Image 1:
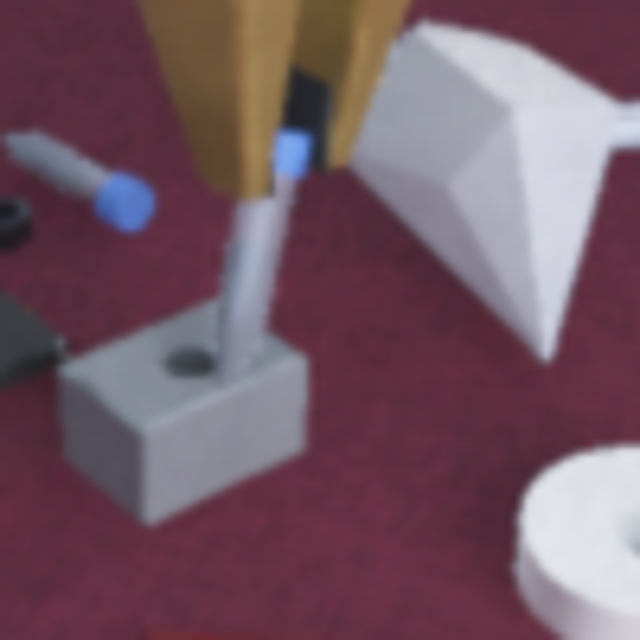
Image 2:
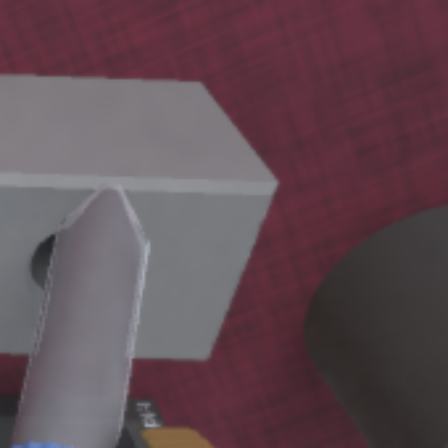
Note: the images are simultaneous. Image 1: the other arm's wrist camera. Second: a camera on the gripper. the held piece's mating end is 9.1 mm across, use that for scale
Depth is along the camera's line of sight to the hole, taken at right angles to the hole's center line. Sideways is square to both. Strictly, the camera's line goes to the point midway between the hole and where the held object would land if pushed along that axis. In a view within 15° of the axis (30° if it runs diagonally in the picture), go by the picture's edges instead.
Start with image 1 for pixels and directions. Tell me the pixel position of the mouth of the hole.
[190, 359]
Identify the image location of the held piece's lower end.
[225, 385]
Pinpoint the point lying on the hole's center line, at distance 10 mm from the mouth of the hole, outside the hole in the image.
[189, 314]
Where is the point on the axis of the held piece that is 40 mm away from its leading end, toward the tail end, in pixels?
[270, 167]
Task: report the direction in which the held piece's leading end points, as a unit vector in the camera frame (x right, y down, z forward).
[-0.19, 0.92, 0.33]
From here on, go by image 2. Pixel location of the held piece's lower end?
[111, 190]
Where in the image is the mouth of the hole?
[78, 266]
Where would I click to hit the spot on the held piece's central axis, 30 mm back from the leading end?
[72, 401]
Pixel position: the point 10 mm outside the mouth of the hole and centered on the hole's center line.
[110, 325]
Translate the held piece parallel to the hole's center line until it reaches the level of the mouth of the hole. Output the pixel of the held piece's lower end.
[109, 186]
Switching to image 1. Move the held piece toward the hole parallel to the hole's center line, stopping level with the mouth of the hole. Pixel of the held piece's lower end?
[225, 388]
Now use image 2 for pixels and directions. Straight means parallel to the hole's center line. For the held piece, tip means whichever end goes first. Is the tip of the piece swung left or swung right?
It's swung right.
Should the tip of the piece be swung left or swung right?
It should be swung left.
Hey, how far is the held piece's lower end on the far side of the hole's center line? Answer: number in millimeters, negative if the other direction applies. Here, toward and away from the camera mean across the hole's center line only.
-8.7
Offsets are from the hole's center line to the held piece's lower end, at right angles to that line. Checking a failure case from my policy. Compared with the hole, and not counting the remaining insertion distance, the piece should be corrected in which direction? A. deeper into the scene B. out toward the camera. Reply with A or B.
A
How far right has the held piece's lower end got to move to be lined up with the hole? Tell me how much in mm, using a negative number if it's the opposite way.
-7.1
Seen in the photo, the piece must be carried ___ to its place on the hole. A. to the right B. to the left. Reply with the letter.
B
